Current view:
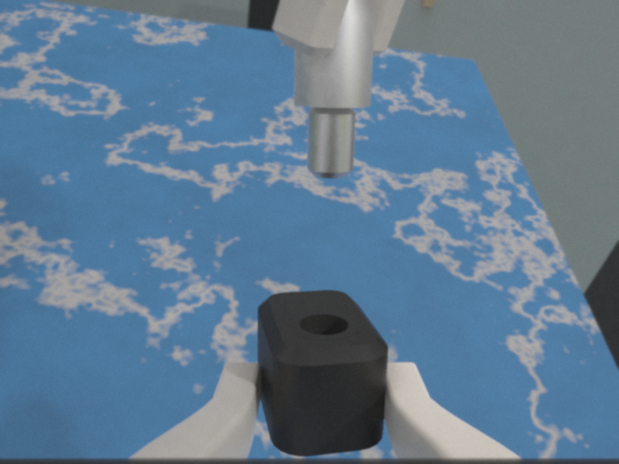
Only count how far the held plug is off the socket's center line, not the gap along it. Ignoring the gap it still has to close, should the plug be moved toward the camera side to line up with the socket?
Yes
